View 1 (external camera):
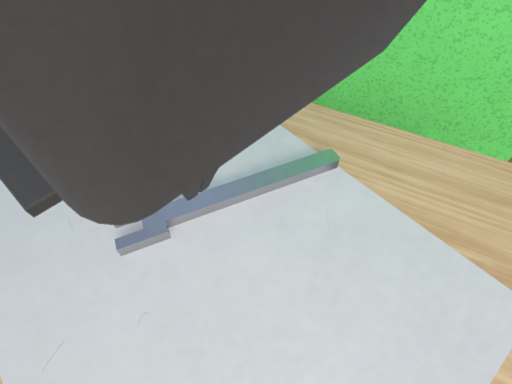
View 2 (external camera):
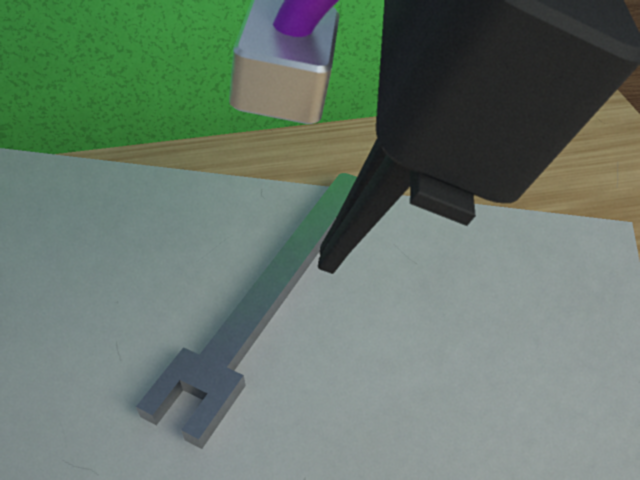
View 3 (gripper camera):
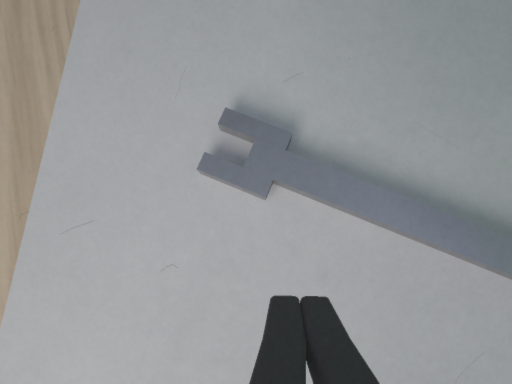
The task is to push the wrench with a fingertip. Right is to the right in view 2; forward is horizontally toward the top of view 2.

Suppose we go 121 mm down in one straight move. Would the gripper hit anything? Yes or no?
Yes
